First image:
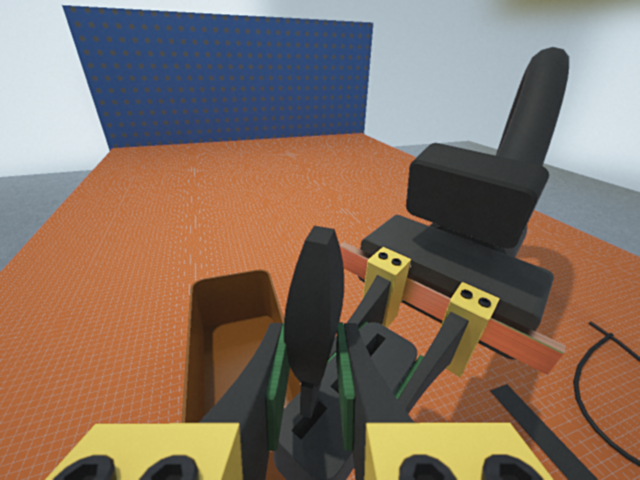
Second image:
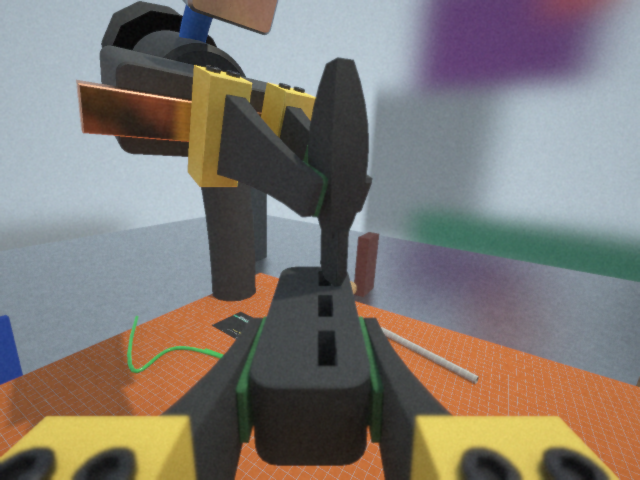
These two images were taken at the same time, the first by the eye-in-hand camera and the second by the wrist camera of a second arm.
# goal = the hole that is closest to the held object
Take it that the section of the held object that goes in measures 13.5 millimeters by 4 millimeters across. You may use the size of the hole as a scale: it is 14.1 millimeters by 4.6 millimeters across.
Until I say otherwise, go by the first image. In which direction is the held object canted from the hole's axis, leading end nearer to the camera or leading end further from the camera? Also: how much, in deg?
nearer, 1 deg

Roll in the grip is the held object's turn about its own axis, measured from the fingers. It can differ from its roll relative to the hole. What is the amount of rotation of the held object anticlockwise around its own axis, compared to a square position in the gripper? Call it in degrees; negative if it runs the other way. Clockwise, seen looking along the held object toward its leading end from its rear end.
-15

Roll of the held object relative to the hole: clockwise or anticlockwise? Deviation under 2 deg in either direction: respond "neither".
anticlockwise

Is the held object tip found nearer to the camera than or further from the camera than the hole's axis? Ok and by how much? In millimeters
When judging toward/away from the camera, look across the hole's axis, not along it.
further, 4.6 mm

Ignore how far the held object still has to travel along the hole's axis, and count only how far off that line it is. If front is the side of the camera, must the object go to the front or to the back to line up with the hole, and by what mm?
To the front, 4.6 mm.

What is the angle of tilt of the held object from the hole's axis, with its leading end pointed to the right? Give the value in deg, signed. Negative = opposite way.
1
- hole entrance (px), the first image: (310, 418)
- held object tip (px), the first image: (310, 405)
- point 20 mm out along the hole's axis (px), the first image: (312, 383)
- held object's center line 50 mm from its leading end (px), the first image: (316, 298)
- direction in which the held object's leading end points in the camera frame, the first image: [-0.05, 0.86, 0.51]
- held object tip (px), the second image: (332, 281)
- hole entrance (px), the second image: (324, 278)
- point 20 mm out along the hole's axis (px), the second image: (324, 225)
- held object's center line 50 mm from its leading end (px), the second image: (337, 134)
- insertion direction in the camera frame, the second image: [0.00, 0.96, 0.27]
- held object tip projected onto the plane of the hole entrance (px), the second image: (332, 282)
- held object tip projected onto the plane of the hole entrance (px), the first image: (310, 405)

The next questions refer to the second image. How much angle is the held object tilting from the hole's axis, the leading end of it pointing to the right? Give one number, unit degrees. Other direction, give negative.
-1

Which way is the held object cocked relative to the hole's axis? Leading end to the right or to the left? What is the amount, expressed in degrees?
left, 1 deg

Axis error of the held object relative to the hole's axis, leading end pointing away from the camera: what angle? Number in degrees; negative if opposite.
0
